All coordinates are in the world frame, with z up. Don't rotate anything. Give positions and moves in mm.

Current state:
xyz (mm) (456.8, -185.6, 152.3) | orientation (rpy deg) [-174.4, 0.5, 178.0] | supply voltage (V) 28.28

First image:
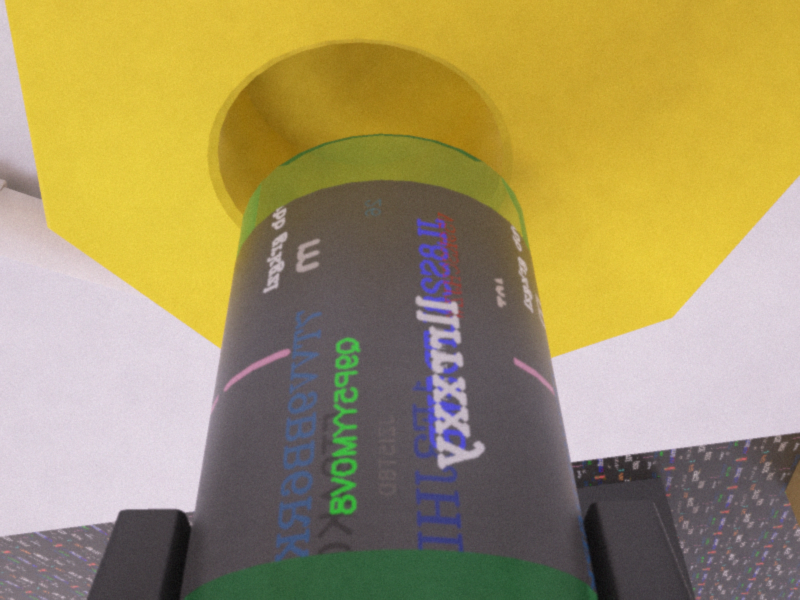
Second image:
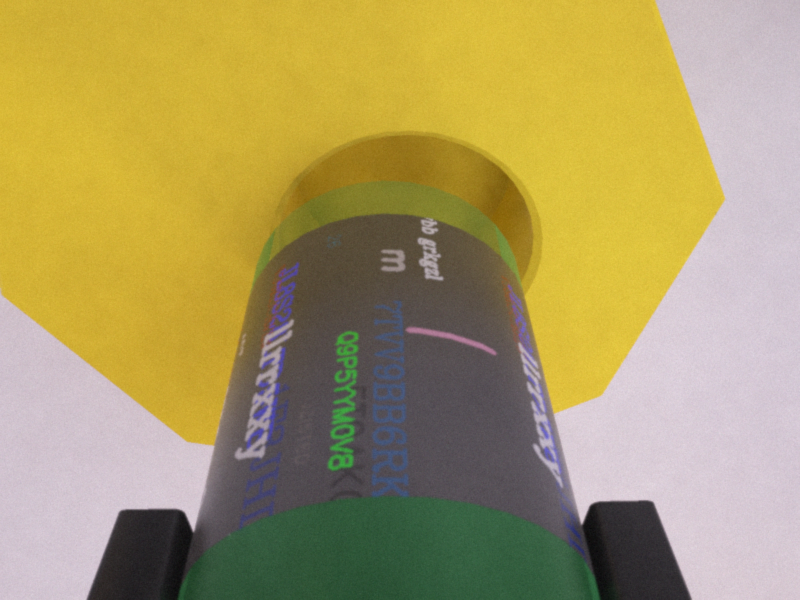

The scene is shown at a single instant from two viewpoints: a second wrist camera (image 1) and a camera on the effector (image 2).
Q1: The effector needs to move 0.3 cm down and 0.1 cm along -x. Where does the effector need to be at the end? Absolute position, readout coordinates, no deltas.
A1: (455.8, -185.6, 149.3)
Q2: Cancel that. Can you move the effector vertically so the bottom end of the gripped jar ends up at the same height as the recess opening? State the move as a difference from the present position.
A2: (0.0, 0.0, -17.6)
